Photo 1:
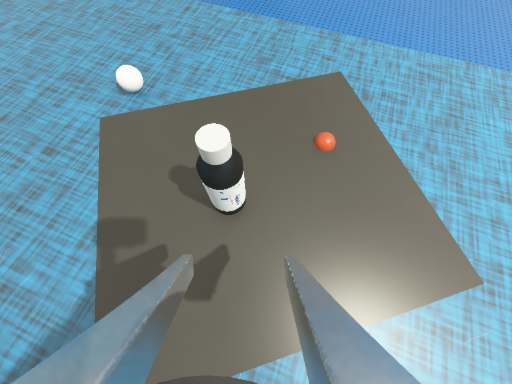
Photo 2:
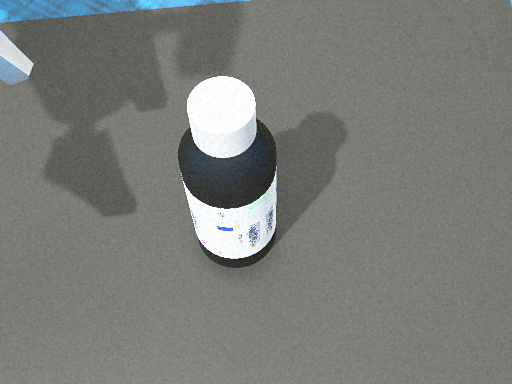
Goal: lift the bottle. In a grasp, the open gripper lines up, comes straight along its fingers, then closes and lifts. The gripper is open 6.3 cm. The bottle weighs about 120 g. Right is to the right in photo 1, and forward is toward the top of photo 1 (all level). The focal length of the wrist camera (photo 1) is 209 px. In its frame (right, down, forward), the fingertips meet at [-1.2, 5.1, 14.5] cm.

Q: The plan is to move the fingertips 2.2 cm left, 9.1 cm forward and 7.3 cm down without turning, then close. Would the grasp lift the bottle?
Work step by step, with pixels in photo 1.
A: Open fingertips: [200, 189] and [253, 190]
Their height above the table: 3.8 cm
Way in: clear.
The fingers overlap it by 4.4 cm from their tips.
Width at the pads: 4.4 cm
Once gripped, the pads press on it head-on.
Weight: about 120 g
Center of mass: [224, 179]
The pads can hold that.
Answer: Yes.
